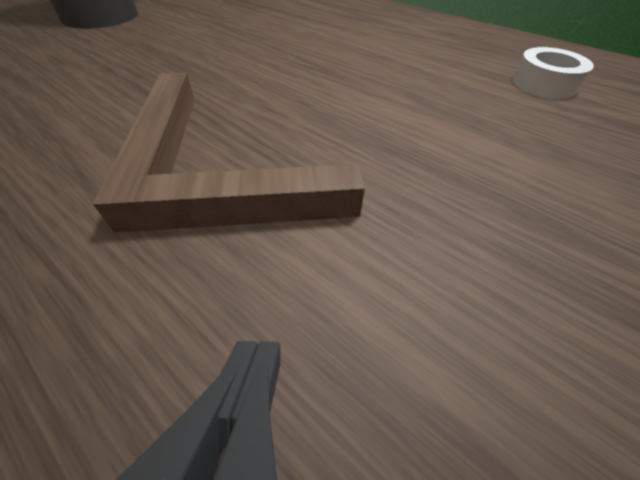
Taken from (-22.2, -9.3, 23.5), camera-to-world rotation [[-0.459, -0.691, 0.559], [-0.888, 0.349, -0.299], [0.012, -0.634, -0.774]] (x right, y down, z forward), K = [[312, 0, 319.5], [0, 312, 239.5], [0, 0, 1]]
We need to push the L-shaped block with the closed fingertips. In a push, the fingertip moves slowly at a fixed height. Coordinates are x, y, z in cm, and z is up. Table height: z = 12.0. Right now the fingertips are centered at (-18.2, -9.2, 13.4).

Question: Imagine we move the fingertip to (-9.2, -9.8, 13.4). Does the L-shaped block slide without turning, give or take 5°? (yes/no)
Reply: yes
